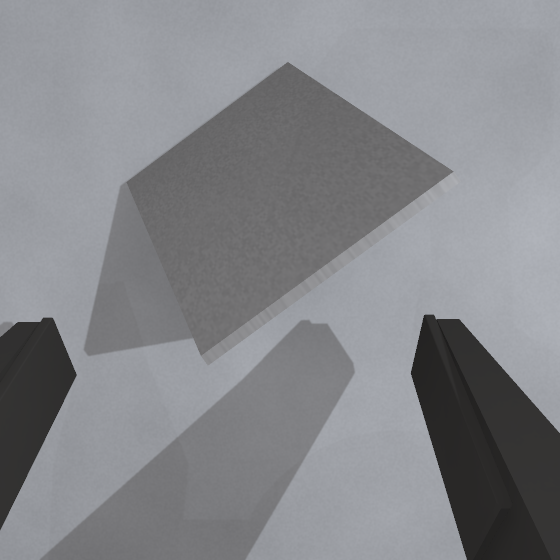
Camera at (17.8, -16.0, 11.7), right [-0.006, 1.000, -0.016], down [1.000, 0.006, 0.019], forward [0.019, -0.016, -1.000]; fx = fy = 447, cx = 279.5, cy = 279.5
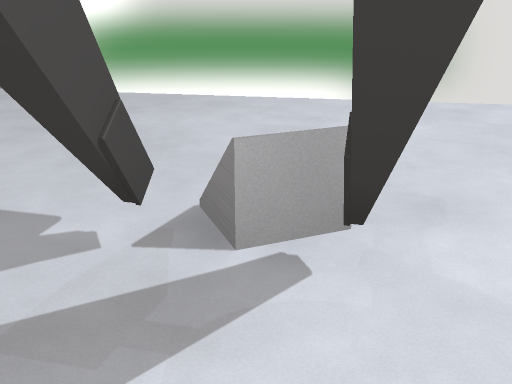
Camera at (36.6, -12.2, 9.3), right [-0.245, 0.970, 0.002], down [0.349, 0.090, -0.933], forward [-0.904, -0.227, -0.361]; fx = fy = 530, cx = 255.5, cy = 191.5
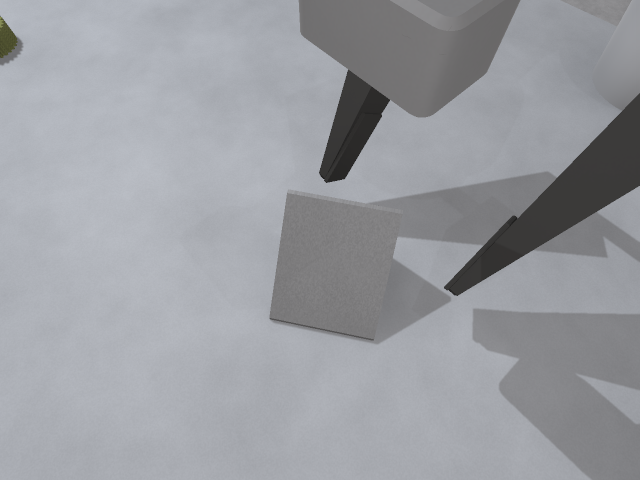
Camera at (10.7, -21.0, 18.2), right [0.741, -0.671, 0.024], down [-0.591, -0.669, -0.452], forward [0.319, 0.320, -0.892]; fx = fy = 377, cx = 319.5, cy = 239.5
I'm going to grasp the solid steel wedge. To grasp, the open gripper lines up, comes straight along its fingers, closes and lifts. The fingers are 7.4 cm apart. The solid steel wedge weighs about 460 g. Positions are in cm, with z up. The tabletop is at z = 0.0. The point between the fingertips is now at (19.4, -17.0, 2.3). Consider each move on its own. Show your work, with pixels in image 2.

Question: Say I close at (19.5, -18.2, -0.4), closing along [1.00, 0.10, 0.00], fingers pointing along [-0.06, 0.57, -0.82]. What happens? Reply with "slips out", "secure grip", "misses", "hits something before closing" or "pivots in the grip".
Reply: Open fingertips: (186, 312) and (230, 218)
Their height above the table: -0.4 cm
Way in: a finger hits the solid steel wedge at (202, 196).
Answer: hits something before closing

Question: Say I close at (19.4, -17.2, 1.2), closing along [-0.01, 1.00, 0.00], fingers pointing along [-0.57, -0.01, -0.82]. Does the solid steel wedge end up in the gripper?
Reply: Open fingertips: (145, 213) and (337, 232)
Their height above the table: 1.2 cm
Way in: clear.
The fingers overlap it by 1.1 cm from their tips.
They meet a corner or a slope.
That's too steep for friction to hold.
Answer: No.

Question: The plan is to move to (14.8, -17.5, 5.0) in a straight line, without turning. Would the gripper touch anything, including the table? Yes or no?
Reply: Path of the gripper's tip: (243, 195) to (260, 97)
Height above the table: 2.3 cm to 5.0 cm
After 2.5 cm, a finger hits the solid steel wedge at (350, 134).
Answer: Yes

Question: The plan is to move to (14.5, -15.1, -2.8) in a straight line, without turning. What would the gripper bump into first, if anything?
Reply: Path of the gripper's tip: (243, 195) to (310, 262)
Height above the table: 2.3 cm to -2.8 cm
After 2.7 cm, a finger hits the table at (368, 252).
Answer: The table
